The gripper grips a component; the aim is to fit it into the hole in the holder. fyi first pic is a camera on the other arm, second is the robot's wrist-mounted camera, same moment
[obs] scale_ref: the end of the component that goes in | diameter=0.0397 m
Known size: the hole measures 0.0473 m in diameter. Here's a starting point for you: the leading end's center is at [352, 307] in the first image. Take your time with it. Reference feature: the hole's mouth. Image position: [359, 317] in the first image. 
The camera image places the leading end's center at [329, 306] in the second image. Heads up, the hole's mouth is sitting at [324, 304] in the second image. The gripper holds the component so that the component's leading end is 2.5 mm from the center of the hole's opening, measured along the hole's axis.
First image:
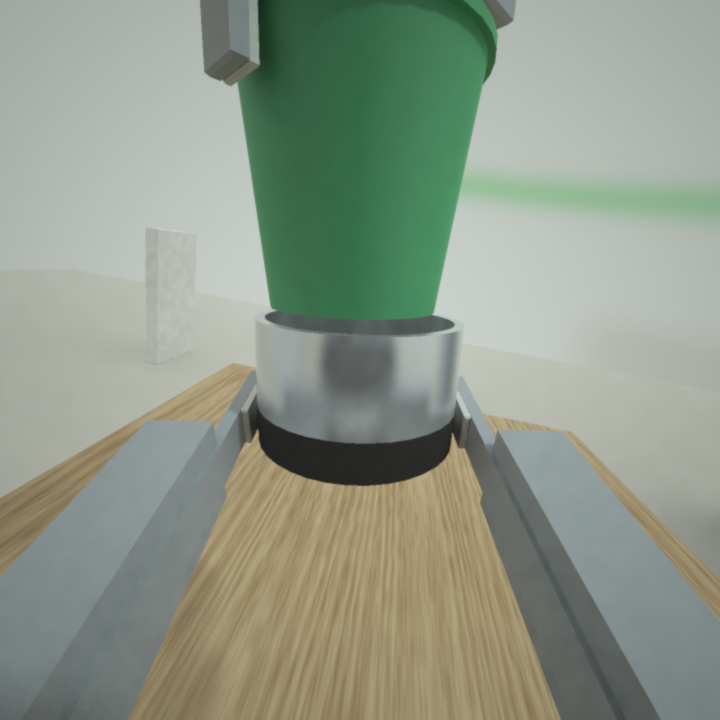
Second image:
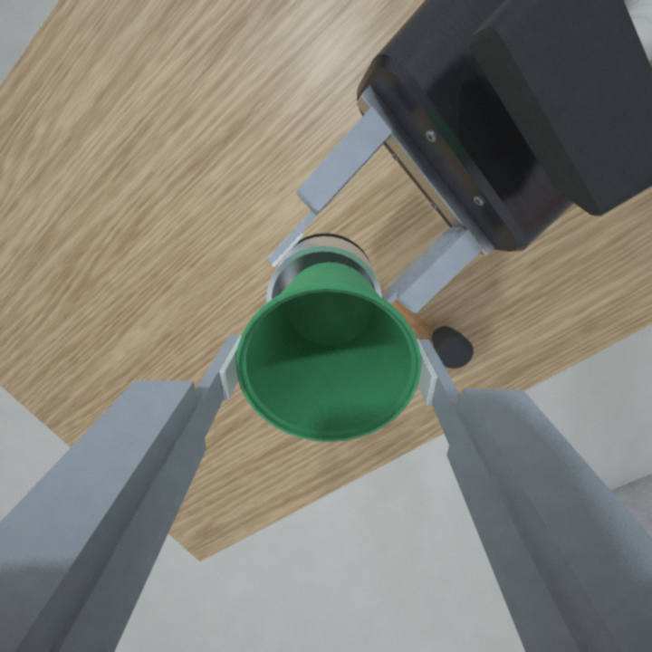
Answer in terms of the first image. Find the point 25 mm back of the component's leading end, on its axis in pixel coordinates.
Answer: [356, 199]
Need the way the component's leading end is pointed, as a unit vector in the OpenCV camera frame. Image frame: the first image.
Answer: [-0.04, 0.97, 0.25]
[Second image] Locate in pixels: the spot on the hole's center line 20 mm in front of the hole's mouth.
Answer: [322, 323]
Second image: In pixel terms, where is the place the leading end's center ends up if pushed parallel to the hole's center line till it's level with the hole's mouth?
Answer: [329, 304]
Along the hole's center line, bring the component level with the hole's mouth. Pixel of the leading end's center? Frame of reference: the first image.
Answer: [352, 318]
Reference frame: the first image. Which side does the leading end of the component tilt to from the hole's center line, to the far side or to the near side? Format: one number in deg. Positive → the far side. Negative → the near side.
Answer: 0
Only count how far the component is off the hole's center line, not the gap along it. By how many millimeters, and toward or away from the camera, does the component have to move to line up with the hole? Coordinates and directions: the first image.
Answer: 1.7 mm away from the camera.
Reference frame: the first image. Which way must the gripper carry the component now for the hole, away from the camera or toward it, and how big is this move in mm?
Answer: Away from the camera, 1.7 mm.
